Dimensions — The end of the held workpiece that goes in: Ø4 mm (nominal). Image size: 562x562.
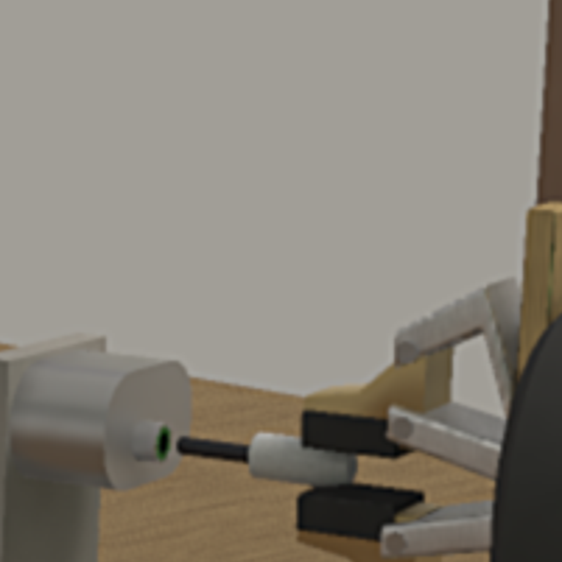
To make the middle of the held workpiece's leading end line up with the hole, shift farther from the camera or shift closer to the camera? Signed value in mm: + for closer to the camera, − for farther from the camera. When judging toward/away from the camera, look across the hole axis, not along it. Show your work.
Tip at [178, 445], hole at [163, 443]
Gap along the axis ≈ 3.8 mm
Pushed straight in, it lands at [162, 442]
Its miss has a component of 1.1 px closer to the camera
Scale that way ≈ 2.02 px/mm
Offset = 1.1 / 2.02 = 0.5 mm
Answer: -0.5
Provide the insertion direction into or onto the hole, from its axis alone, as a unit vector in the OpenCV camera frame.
[-0.88, -0.11, 0.47]
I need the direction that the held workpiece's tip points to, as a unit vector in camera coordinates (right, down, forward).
[-0.88, -0.11, 0.47]
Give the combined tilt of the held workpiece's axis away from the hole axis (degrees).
0
